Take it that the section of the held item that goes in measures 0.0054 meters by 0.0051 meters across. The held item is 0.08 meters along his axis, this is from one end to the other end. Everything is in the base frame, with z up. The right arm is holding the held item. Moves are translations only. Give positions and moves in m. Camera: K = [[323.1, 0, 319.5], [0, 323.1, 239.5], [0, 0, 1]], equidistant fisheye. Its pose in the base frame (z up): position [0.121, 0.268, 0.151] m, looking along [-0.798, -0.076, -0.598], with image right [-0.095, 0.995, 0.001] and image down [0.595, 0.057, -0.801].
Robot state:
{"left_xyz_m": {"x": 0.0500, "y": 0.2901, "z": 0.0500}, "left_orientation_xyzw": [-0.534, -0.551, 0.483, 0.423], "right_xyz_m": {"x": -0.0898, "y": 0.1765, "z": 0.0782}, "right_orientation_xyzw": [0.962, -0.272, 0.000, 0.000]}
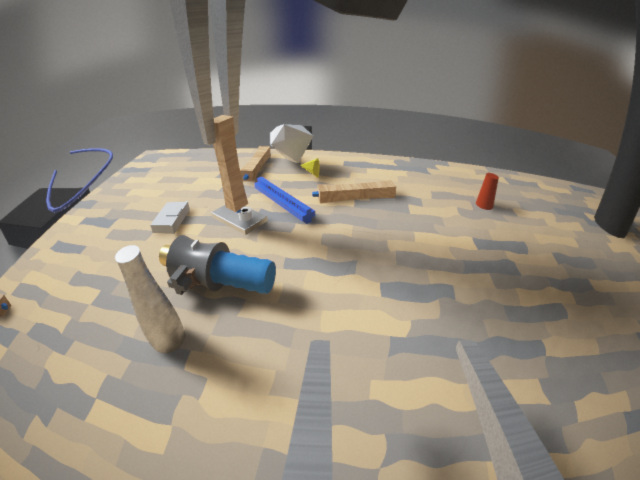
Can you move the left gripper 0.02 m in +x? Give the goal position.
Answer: {"x": 0.0700, "y": 0.2901, "z": 0.0500}
